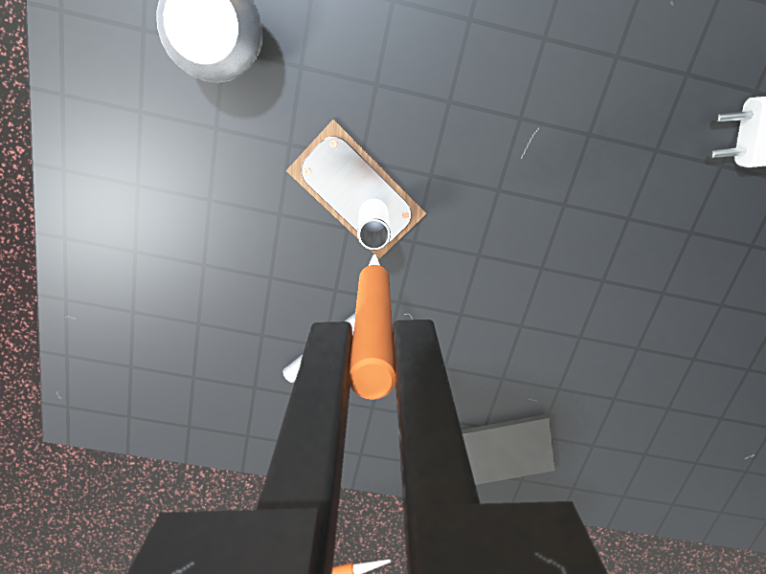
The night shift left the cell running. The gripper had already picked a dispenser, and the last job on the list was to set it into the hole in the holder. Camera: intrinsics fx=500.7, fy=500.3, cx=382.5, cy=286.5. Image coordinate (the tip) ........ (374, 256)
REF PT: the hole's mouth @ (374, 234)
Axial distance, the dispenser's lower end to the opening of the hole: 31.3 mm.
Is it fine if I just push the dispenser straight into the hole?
Yes. It's lined up and straight, so push it straight in.
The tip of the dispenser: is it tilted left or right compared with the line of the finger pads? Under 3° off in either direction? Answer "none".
none
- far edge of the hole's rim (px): (374, 248)
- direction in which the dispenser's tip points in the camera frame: [-0.01, -0.34, 0.94]
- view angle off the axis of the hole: 15.9°
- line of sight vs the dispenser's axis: 16.5°
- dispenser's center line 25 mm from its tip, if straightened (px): (374, 276)
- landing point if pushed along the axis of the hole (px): (374, 235)
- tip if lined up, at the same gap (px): (374, 254)
